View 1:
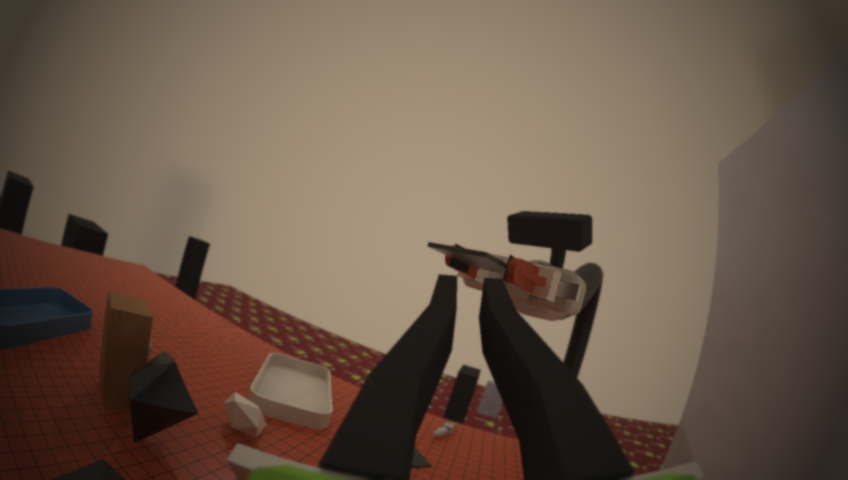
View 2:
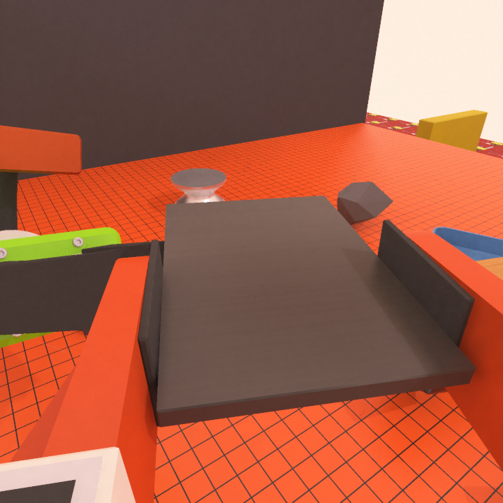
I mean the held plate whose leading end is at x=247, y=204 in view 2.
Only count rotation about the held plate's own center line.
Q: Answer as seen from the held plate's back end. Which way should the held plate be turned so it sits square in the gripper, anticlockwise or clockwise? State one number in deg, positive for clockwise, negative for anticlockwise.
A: -2
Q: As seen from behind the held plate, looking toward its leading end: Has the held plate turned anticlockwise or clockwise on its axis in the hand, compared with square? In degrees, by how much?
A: 2 degrees clockwise
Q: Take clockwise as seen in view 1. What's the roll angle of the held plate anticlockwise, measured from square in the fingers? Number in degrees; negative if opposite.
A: 2
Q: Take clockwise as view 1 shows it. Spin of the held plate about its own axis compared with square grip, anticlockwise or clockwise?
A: Anticlockwise
